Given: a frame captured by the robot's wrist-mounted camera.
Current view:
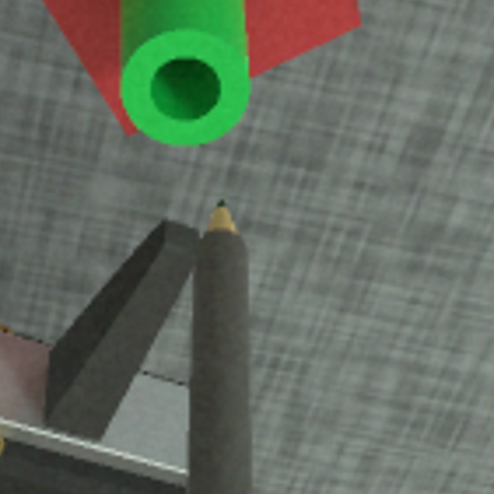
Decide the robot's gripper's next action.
Tilt the held pen's back end 10 degrees to the far side, pivoting on its leading end. Move the held pen 4.5 mm left and 1.3 mm to the near side. Then push it straight in.
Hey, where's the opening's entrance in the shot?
(185, 89)
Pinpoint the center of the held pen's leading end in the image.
(221, 201)
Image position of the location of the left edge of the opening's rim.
(150, 91)
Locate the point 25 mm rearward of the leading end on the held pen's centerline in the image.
(220, 285)
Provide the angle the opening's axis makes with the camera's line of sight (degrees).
32 degrees
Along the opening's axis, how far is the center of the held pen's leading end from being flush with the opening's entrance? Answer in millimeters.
27.0 mm
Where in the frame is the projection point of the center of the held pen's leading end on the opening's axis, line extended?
(189, 195)
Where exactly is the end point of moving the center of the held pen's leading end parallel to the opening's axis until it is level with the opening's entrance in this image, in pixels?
(215, 95)
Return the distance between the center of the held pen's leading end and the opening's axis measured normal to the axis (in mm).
4.7 mm
